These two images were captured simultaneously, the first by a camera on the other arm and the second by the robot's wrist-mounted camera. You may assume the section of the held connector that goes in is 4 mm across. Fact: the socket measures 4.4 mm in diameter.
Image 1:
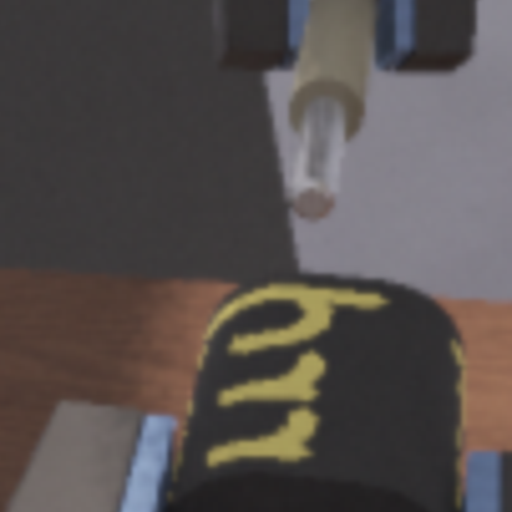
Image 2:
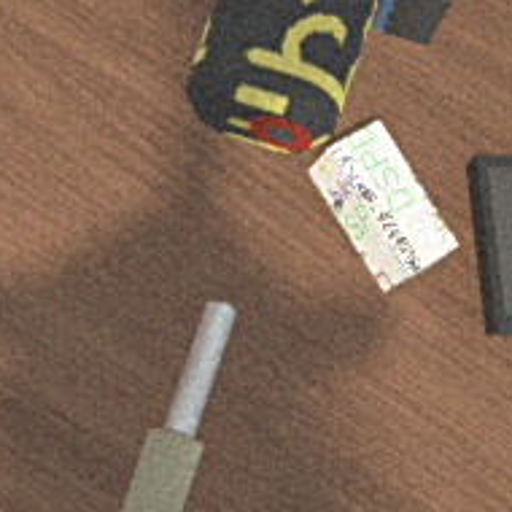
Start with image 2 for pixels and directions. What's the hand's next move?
It's lined up and straight, so push it straight in.
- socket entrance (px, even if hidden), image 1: x=288, y=341
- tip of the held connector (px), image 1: x=310, y=202
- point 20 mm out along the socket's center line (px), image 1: x=309, y=218
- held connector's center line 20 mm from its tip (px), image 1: x=327, y=104
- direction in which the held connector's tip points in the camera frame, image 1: [-0.13, 0.53, -0.84]
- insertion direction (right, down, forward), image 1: [-0.13, 0.53, -0.84]
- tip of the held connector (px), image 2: x=222, y=304
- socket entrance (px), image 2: x=280, y=133
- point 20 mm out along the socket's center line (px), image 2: x=230, y=280
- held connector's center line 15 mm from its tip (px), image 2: x=184, y=415
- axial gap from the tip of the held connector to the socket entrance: 23 mm
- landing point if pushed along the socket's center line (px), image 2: x=281, y=134
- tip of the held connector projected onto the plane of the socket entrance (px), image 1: x=287, y=342
